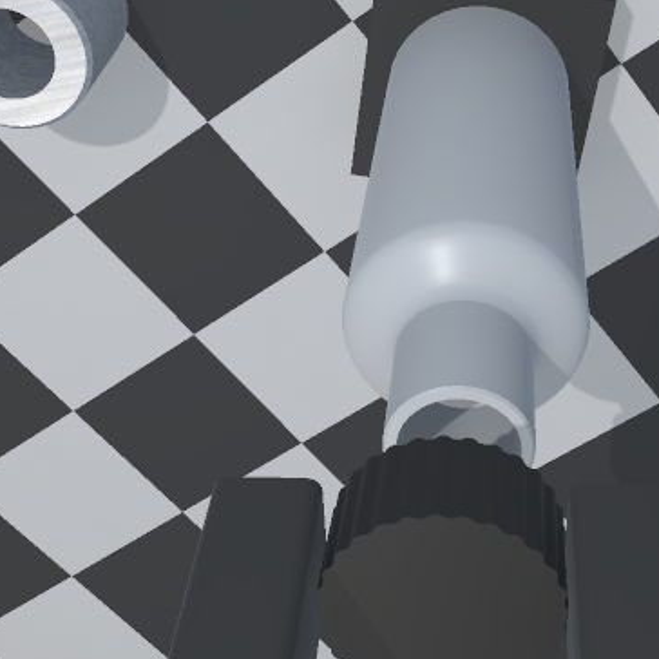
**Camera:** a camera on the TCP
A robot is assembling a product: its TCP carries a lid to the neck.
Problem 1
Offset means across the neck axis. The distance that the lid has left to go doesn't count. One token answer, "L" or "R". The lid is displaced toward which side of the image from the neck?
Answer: L
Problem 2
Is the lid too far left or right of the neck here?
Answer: left
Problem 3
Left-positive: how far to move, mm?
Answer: -1 mm
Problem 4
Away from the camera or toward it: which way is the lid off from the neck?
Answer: toward
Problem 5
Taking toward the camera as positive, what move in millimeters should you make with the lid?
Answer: -10 mm
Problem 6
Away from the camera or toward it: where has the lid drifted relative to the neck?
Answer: Toward it
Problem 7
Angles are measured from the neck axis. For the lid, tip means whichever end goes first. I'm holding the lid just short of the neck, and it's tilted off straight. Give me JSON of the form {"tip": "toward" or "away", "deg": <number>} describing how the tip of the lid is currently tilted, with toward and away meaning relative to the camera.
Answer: {"tip": "away", "deg": 3}
